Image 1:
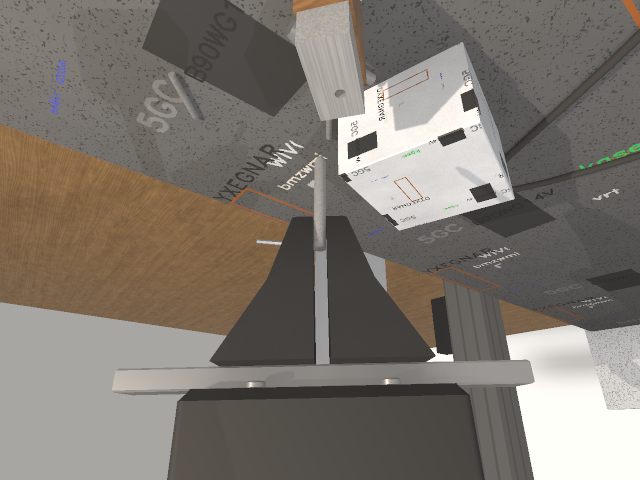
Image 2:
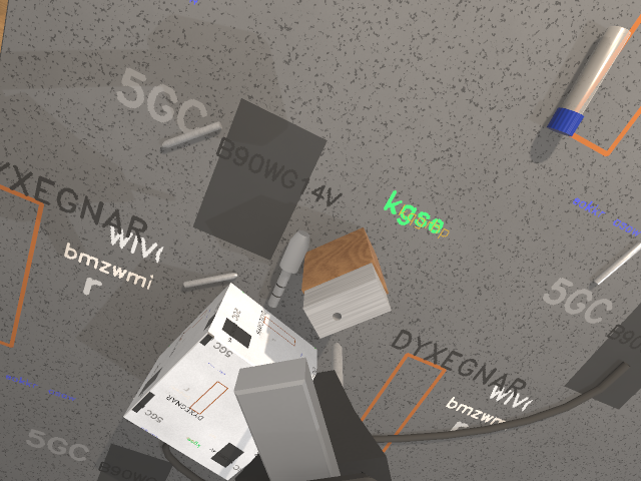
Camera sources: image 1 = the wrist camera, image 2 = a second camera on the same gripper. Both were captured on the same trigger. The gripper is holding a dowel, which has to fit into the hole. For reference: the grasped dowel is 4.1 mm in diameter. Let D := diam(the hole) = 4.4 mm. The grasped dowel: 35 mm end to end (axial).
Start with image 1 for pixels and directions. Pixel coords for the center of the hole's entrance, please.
[340, 93]

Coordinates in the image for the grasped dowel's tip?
[320, 157]

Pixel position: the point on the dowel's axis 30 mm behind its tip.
[319, 233]

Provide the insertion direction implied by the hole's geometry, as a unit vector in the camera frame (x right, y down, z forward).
[0.01, -0.90, 0.44]

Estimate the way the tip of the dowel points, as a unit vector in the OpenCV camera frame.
[0.01, -0.91, 0.41]

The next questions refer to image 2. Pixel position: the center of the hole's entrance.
[337, 316]

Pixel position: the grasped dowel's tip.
[336, 344]

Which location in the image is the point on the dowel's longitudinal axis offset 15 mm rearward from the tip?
[337, 371]

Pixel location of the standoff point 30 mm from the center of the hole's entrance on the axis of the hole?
[339, 357]

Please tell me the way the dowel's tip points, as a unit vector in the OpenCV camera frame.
[0.03, -0.39, 0.92]

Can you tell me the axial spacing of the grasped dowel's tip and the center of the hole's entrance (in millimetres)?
31.2 mm

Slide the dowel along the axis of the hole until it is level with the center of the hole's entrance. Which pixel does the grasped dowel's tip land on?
[334, 303]

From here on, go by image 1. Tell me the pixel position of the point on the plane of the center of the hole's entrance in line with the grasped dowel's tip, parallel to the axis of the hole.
[321, 93]

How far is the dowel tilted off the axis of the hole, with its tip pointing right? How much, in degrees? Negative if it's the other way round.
0

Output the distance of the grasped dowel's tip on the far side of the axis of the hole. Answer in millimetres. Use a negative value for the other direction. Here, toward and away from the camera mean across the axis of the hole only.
-0.4

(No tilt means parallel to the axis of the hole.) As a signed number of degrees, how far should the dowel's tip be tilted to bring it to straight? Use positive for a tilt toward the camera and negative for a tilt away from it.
-2°

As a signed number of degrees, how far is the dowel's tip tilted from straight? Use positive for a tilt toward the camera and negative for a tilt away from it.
+2°
